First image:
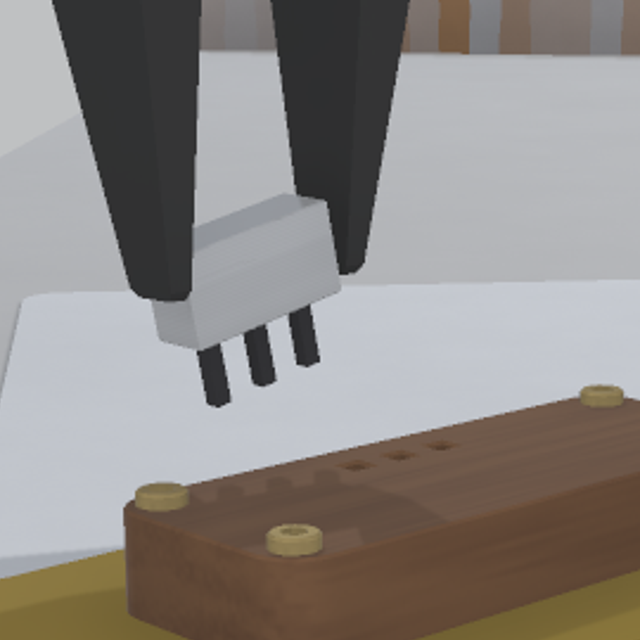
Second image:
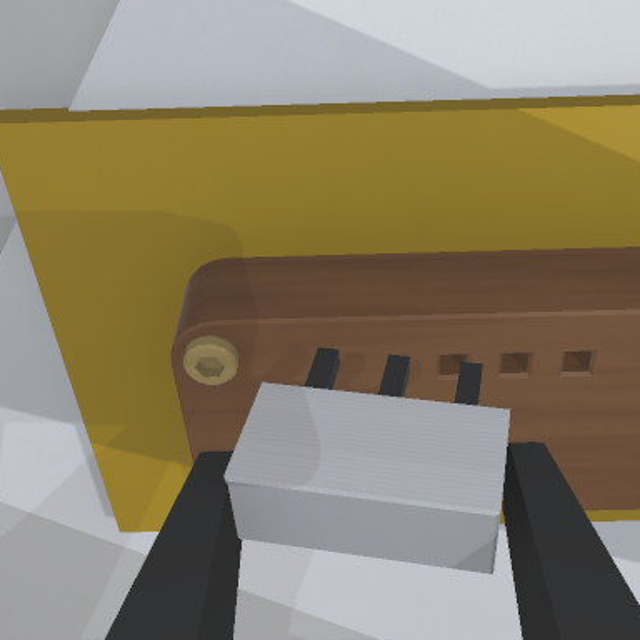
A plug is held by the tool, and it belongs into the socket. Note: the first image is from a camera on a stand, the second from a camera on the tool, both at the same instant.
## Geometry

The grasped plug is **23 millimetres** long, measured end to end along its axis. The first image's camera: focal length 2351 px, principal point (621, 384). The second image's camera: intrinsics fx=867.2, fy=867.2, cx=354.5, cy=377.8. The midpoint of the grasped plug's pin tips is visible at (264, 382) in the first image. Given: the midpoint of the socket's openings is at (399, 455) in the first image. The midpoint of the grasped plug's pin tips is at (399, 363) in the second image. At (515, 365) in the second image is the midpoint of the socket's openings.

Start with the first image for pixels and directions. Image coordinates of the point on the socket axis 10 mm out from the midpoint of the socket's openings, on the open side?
(399, 386)
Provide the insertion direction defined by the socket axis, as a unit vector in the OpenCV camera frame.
[-0.01, 0.97, 0.23]
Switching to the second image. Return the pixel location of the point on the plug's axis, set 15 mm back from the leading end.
(375, 461)
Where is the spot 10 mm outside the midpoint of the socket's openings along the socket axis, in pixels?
(527, 419)
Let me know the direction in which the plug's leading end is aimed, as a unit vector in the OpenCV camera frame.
[0.19, -0.66, 0.73]
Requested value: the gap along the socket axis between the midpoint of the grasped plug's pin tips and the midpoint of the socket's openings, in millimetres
11.2 mm
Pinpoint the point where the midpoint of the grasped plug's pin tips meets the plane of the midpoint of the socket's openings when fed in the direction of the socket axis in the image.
(395, 303)
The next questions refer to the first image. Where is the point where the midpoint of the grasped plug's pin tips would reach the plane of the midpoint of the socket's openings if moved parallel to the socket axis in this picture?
(266, 461)
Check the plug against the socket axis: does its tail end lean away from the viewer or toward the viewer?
toward
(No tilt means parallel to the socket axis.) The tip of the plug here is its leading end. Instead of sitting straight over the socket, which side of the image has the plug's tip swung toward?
Right
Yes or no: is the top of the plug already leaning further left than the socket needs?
yes
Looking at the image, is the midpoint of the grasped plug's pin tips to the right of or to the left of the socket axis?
left
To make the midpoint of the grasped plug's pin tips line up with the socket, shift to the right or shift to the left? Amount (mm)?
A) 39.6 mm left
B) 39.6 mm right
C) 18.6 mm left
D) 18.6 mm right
D
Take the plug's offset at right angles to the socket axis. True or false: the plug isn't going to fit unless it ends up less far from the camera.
False
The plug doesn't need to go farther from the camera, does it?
Yes, it does.
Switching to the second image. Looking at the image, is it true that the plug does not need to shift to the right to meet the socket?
No
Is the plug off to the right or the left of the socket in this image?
The left
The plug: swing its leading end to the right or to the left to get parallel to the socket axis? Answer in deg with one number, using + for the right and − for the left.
-11
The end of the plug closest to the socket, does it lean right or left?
It leans right.
